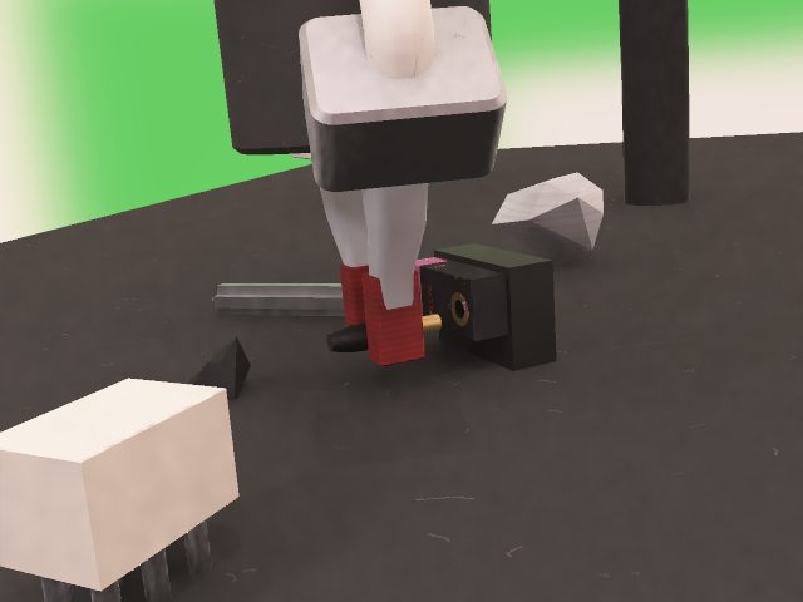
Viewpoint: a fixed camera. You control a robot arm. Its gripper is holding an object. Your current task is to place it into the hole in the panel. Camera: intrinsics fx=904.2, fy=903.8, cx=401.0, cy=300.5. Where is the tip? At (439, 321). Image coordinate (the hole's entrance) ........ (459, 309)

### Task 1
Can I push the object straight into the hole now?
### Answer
No. Swing the object's rear end 4° toward the camera, pivoting on its tip. Move the object 3 mm up in the image and 4 mm toward the camera. Then slide it straight in.
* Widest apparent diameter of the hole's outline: 19 px
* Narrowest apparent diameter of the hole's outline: 9 px
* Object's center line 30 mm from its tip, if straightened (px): (354, 338)
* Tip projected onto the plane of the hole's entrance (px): (454, 318)
